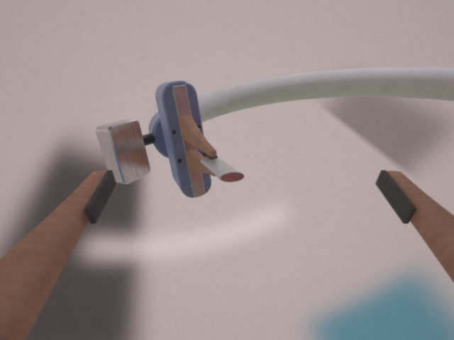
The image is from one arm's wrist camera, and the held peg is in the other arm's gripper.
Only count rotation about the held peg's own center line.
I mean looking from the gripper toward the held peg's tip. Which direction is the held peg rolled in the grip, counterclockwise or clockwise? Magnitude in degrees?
counterclockwise, 11°
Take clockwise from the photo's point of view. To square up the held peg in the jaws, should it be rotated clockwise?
no
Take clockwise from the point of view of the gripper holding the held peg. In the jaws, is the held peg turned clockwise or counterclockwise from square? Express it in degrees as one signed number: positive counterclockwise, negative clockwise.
11
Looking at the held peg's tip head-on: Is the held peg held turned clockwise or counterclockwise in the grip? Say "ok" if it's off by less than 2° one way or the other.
clockwise
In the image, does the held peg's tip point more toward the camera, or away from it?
toward
